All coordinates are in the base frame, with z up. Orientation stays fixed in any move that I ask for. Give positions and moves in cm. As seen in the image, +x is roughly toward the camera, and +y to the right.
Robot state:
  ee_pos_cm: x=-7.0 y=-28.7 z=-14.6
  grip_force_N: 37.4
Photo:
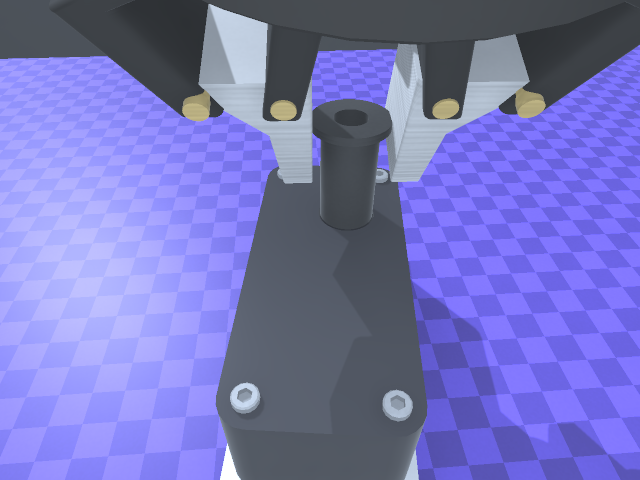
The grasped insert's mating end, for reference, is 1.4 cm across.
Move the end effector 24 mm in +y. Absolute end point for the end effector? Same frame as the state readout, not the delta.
x=-7.0 y=-26.3 z=-14.6
